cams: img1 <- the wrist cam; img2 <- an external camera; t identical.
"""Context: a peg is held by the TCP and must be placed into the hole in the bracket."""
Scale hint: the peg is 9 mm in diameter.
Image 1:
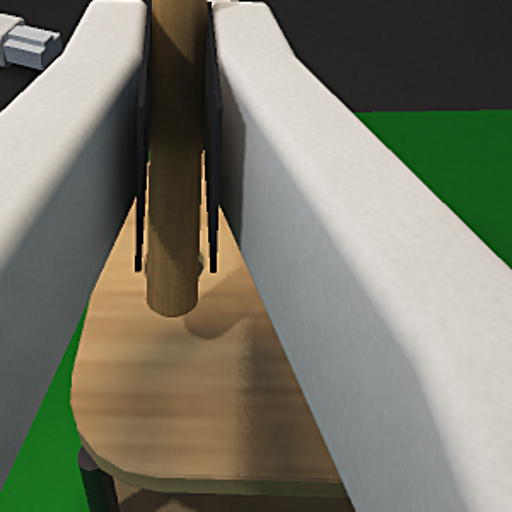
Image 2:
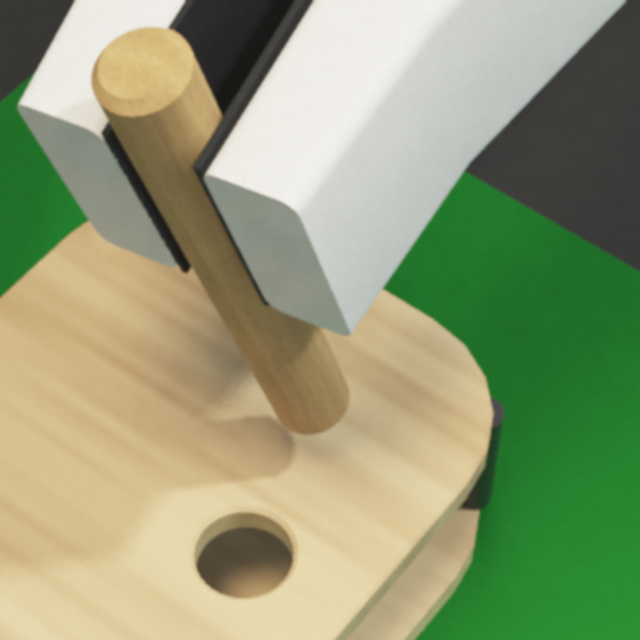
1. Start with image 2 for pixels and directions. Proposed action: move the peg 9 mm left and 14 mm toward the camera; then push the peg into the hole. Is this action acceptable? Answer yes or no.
No. Tilt the peg's top 13 degrees right and 7 degrees away from the camera, pivoting on its lower end. Then make that move, and guide it straight in.
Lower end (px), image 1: (171, 304)
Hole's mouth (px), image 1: (174, 262)
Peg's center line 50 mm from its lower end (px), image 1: (179, 34)
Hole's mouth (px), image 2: (243, 552)
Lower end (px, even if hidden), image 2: (314, 403)
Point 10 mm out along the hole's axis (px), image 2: (239, 507)
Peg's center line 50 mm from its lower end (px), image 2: (184, 152)
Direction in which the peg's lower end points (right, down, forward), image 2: [0.18, 0.34, 0.92]
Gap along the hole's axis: 9 mm
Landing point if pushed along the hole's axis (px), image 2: (314, 445)
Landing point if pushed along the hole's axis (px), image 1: (177, 338)
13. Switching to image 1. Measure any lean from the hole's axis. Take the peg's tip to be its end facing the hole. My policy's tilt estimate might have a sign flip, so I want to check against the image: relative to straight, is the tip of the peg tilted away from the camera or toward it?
The tip is tilted toward the camera.
